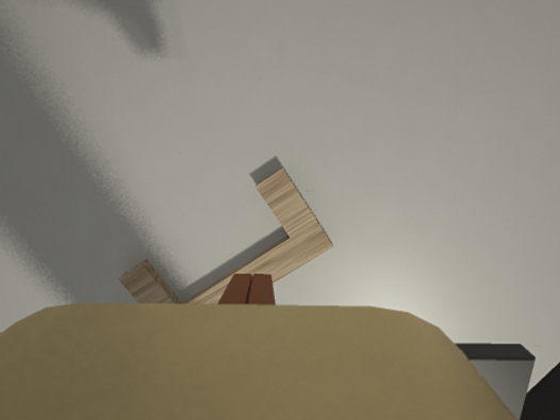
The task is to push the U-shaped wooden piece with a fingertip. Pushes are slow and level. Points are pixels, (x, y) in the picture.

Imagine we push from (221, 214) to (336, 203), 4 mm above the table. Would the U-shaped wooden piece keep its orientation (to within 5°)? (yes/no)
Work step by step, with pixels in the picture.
In the picture, it goes mostly right.
The center of mass is at (232, 270).
The push's line passes above the center of mass.
Pushing right, above the center of mass, turns it clockwise.
Answer: no
